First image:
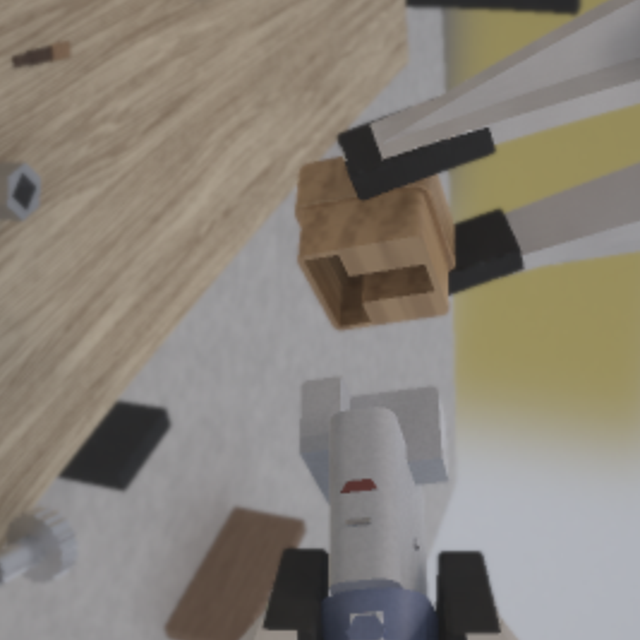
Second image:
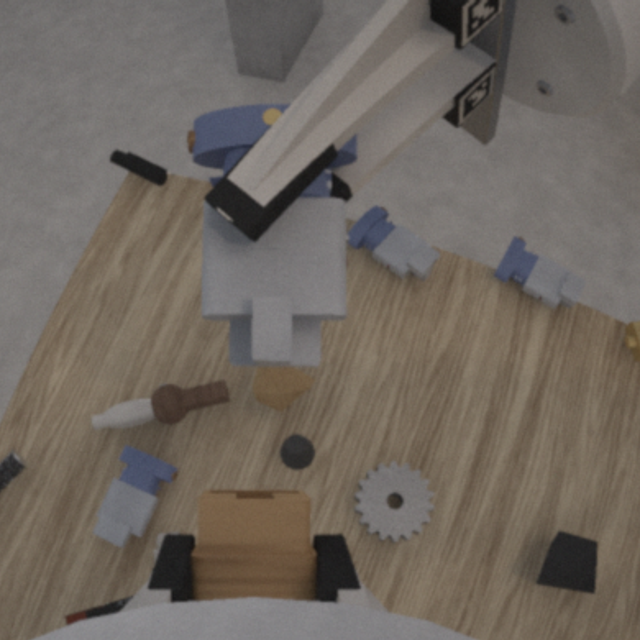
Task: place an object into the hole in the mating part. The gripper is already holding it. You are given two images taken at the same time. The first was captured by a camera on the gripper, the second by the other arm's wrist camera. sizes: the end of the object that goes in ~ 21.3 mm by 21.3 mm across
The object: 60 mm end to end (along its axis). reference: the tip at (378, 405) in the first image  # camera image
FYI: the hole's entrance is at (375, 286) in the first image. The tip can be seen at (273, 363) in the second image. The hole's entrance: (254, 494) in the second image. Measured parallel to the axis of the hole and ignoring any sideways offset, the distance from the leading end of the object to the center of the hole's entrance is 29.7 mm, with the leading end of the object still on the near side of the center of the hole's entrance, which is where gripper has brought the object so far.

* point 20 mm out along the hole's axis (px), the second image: (254, 407)

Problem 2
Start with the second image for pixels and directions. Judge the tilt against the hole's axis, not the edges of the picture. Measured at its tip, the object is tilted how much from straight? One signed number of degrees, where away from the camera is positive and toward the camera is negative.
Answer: +3°

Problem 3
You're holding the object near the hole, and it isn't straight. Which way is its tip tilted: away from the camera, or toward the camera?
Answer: away
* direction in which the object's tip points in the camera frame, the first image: [-0.01, -0.87, 0.49]
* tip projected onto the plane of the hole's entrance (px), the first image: (382, 270)
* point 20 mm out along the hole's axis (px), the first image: (372, 373)
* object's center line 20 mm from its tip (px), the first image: (381, 512)

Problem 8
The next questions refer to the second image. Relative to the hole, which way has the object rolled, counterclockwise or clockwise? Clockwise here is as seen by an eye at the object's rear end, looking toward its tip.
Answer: clockwise

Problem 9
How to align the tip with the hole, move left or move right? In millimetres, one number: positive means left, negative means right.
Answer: 4

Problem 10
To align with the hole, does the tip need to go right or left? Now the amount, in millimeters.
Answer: left, 4 mm

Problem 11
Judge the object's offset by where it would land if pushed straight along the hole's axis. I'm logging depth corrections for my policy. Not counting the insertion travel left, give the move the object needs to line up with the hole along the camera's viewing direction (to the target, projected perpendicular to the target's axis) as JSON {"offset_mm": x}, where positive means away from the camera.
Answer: {"offset_mm": 3}

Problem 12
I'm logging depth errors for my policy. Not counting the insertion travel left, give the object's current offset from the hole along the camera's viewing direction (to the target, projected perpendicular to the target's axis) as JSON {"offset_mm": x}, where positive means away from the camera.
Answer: {"offset_mm": -3}
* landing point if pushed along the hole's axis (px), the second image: (273, 495)
